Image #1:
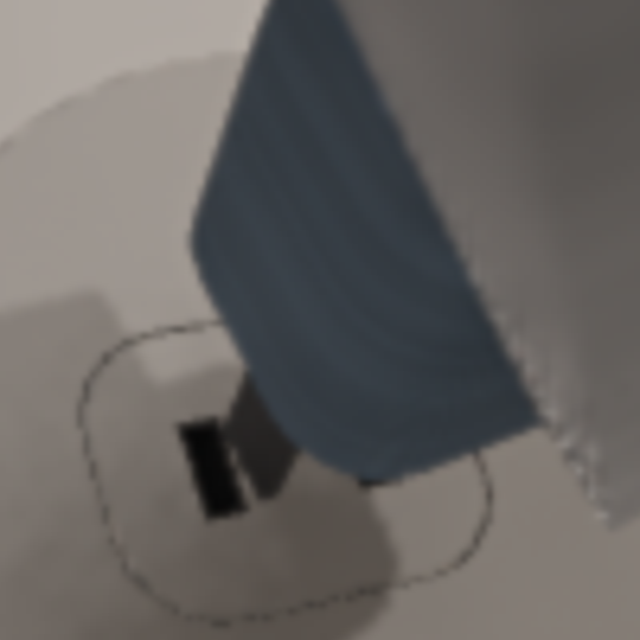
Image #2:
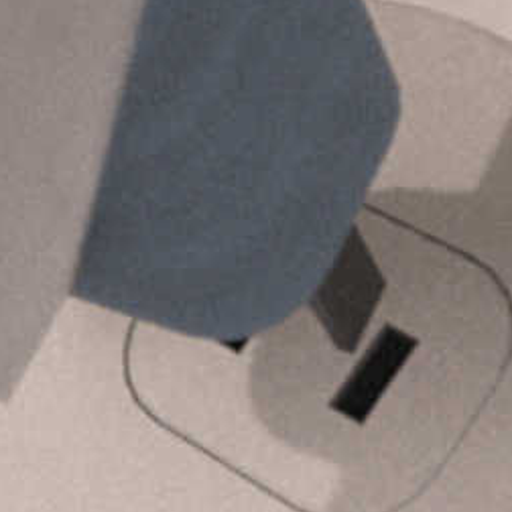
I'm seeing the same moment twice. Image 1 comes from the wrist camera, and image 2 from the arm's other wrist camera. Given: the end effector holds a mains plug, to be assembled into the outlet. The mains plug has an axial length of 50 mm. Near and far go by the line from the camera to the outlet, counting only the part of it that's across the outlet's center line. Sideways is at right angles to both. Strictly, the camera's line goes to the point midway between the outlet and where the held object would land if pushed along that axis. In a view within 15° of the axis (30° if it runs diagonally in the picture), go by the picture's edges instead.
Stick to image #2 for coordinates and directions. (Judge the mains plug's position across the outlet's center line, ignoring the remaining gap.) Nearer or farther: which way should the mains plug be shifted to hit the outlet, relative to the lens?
Nearer
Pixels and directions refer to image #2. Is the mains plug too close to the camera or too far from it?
Too far
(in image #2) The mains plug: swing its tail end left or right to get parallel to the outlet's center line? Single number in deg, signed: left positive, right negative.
0
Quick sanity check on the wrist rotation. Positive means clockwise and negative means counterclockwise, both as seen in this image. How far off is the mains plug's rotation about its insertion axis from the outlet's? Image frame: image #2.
-10°
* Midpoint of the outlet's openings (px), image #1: (289, 452)
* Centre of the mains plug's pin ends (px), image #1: (321, 437)
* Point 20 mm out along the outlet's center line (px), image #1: (358, 316)
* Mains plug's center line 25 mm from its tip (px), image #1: (421, 250)
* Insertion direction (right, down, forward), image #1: [-0.40, 0.46, 0.79]
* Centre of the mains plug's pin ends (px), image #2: (293, 296)
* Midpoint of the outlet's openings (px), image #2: (311, 338)
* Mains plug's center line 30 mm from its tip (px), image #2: (150, 81)
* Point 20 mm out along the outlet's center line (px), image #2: (229, 217)
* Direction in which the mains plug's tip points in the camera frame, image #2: [0.30, 0.44, 0.84]
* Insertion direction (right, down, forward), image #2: [0.30, 0.44, 0.84]
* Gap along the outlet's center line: 4.5 mm
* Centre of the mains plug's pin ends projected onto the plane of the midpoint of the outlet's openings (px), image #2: (309, 320)
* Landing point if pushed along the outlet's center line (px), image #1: (307, 464)
